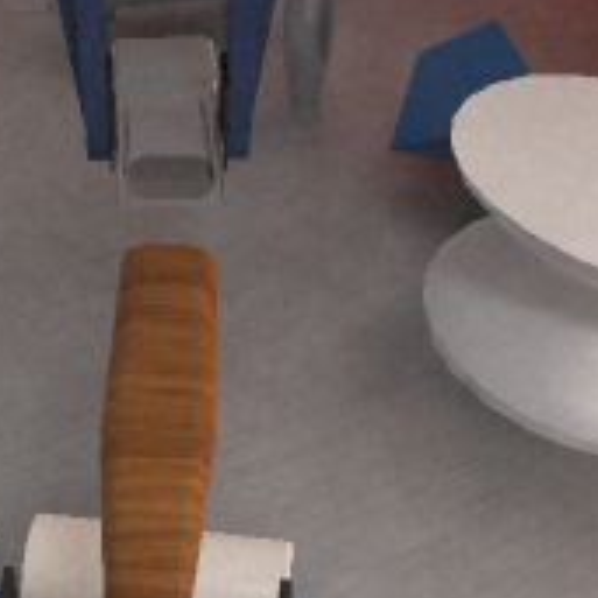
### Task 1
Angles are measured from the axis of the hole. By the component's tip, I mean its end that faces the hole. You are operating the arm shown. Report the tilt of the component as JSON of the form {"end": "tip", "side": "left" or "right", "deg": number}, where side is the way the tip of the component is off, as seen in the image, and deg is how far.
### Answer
{"end": "tip", "side": "right", "deg": 3}
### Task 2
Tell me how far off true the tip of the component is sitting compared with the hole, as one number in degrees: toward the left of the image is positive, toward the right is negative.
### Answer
-3°
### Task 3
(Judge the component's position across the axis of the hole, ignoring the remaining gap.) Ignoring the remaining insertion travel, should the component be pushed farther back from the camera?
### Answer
Yes.
